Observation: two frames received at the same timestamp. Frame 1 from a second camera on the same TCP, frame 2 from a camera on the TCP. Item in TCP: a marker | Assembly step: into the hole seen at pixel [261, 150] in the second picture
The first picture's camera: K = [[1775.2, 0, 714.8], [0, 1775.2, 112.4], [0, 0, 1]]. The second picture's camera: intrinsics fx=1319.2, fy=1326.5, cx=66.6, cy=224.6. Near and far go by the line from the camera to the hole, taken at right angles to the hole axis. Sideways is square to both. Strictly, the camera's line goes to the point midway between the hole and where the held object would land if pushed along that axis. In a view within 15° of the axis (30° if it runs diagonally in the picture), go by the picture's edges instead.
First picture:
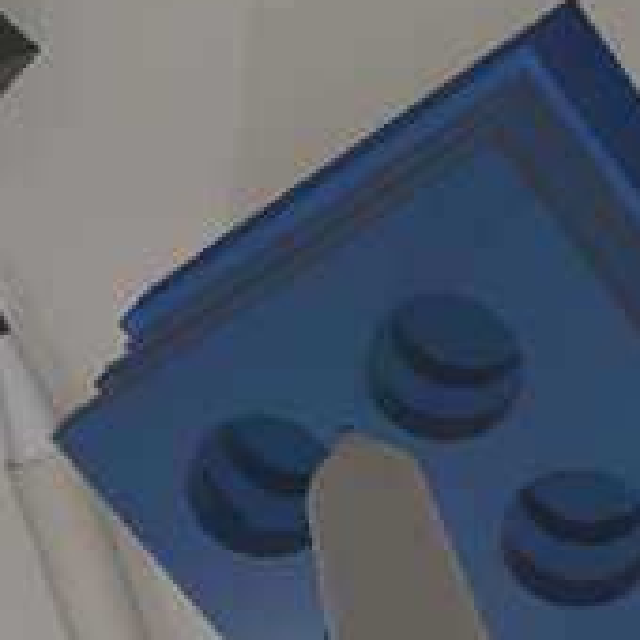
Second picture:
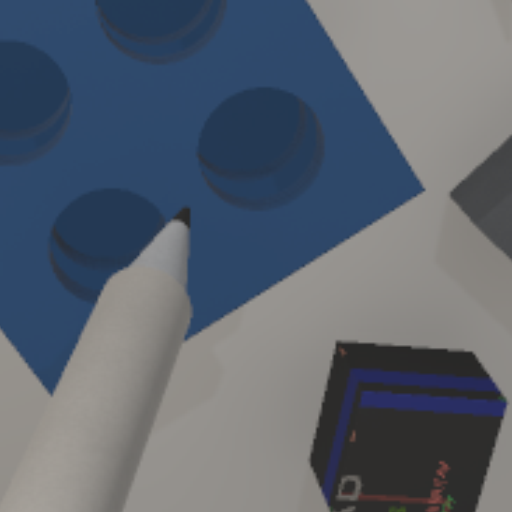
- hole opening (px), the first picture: (263, 487)
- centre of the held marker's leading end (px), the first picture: (347, 430)
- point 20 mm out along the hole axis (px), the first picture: (224, 561)
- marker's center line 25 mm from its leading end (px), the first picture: (362, 483)
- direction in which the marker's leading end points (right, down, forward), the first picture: [-0.27, -0.08, 0.96]
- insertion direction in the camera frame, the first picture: [0.00, -0.27, 0.96]
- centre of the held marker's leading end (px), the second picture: (186, 209)
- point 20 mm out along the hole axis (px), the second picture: (279, 183)
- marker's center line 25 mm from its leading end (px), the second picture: (155, 284)
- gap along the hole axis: 2.7 mm
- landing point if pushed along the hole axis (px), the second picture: (184, 205)
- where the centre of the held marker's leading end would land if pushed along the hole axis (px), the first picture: (351, 421)

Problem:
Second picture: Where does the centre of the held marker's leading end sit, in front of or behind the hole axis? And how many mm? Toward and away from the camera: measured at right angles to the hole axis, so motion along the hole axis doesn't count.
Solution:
3.9 mm behind

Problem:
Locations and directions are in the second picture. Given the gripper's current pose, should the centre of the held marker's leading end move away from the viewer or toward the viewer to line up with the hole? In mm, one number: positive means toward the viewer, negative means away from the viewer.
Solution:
3.9

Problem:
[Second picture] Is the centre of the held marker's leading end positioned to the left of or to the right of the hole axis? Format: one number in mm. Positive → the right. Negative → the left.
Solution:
-15.5

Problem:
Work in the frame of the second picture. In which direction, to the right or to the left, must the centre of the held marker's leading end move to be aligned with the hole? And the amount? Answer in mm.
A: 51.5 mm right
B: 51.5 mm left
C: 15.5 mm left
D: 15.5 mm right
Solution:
D

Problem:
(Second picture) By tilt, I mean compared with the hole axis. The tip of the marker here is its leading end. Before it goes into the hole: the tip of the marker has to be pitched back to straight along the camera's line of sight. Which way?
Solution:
Away from the lens

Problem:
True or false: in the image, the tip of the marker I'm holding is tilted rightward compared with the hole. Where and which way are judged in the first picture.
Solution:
False

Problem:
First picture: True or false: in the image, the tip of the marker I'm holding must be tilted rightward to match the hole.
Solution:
True

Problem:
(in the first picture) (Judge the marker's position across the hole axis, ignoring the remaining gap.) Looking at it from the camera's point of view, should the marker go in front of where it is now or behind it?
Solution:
behind

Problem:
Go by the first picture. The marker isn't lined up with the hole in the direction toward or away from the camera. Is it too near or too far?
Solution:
Too near

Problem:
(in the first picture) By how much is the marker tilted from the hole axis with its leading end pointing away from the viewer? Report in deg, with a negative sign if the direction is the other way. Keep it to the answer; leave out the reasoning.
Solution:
16
